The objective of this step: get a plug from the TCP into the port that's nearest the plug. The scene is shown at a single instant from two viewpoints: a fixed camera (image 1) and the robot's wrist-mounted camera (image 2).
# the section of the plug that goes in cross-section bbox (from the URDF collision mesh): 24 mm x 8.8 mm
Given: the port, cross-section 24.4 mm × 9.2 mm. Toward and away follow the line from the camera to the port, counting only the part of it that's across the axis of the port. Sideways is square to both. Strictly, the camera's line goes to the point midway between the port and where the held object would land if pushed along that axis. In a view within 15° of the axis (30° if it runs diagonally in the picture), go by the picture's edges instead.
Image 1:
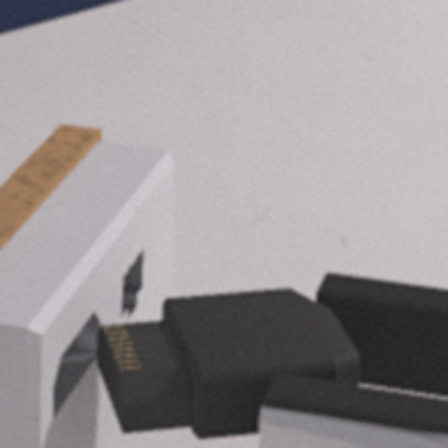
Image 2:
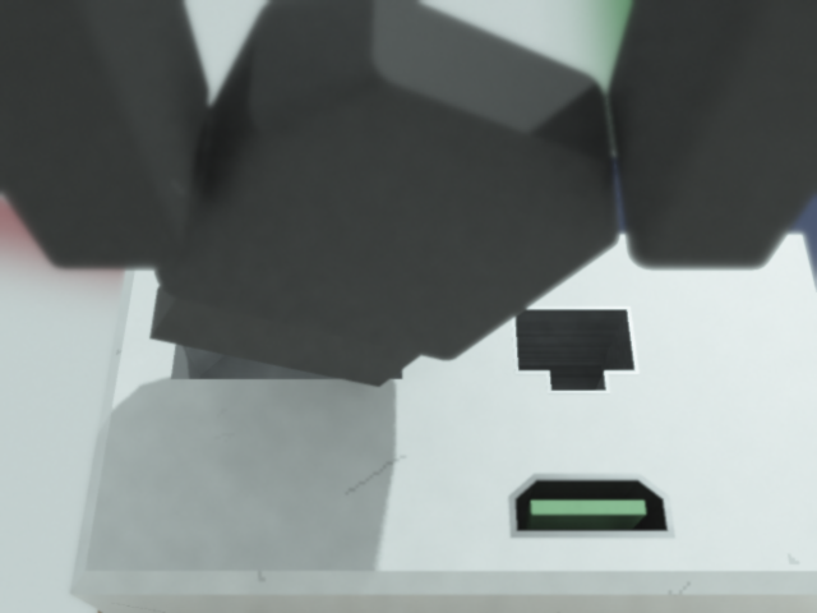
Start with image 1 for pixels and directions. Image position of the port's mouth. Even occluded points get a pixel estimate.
(77, 358)

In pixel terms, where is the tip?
(108, 373)

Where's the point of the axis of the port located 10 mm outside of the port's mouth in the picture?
(134, 367)

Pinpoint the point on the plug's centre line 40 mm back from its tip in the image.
(338, 352)

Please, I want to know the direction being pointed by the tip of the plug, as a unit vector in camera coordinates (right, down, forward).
[-0.98, 0.02, -0.21]

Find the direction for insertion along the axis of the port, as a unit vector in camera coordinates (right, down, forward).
[-0.96, -0.06, 0.28]

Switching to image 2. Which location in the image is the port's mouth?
(289, 339)

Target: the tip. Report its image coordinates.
(273, 325)

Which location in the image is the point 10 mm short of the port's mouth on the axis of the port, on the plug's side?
(277, 295)

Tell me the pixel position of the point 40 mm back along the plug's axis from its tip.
(491, 86)

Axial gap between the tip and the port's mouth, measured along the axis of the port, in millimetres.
5.8 mm

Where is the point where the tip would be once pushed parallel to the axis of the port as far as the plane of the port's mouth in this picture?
(280, 350)

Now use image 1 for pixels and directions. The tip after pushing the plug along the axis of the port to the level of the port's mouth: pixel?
(76, 367)

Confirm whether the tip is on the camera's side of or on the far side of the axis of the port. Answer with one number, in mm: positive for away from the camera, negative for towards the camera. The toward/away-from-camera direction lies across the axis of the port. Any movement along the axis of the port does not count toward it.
-0.2

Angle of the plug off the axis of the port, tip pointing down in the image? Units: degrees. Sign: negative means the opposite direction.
13

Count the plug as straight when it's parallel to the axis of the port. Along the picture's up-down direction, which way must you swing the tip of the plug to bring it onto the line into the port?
Upward

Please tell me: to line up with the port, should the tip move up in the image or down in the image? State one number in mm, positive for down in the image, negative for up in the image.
-1.5

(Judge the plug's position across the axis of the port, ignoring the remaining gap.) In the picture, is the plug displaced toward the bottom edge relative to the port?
Yes

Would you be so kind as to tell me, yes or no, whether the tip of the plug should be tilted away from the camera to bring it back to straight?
Yes

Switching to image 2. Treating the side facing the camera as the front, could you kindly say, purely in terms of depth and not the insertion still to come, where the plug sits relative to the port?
In front of it

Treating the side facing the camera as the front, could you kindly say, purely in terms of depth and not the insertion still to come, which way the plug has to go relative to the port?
Toward the back
